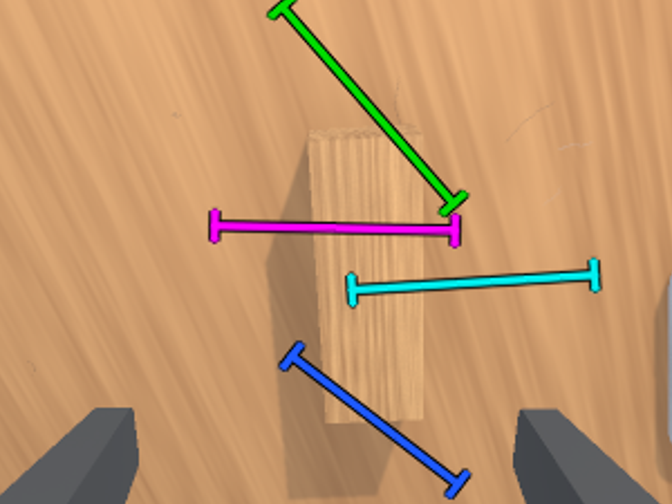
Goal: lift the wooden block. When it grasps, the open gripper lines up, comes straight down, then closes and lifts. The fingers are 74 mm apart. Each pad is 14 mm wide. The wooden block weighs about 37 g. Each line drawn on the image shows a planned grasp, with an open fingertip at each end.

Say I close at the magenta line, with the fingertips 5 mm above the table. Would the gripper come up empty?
No
